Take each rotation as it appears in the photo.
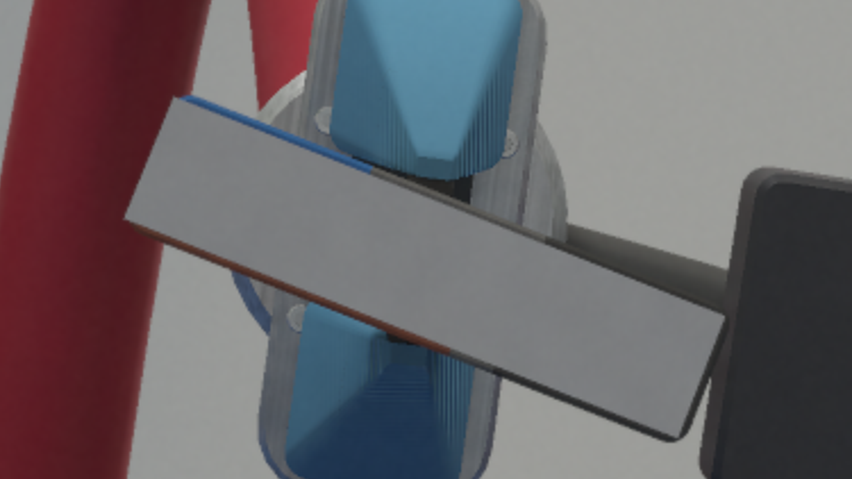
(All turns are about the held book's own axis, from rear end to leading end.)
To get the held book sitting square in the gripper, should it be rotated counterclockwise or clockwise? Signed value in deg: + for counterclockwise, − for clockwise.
14
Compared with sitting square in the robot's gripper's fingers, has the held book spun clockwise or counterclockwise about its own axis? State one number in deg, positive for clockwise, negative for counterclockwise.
14
